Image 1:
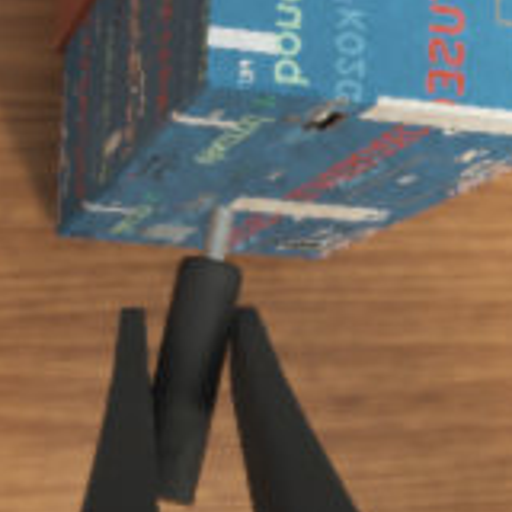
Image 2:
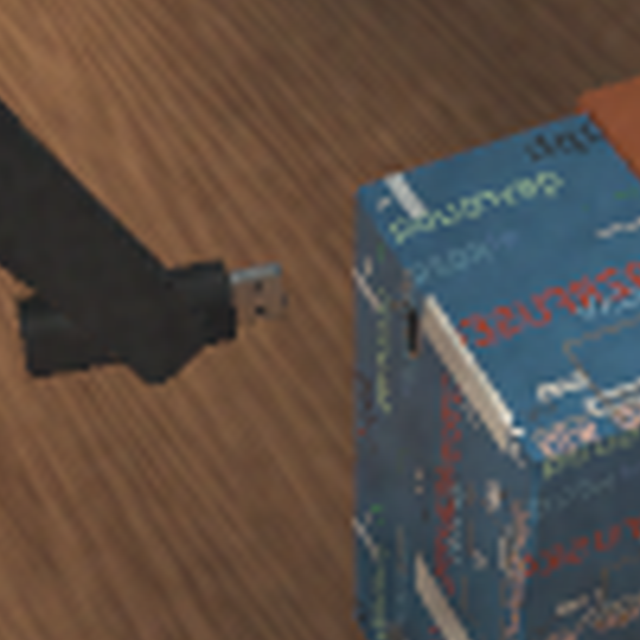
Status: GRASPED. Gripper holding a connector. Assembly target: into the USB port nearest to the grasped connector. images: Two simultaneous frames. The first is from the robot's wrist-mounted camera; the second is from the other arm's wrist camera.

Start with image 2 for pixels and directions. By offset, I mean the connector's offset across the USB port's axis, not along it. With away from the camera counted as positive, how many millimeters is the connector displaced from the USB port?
7 mm
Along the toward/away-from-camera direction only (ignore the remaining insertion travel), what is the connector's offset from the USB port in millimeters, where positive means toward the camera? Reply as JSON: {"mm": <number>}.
{"mm": -7}
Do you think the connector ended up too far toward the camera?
No
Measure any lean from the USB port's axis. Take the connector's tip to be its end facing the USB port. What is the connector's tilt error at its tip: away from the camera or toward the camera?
The tip is off by 6° toward the camera.
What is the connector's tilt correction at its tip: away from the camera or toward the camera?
The tip needs 6° away from the camera.
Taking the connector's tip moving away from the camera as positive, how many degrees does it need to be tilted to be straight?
6°
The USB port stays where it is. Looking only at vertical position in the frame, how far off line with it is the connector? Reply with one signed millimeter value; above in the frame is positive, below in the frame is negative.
+11 mm
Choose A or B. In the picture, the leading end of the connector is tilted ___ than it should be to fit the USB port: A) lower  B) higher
A
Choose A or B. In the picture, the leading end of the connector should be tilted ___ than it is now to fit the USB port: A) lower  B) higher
B
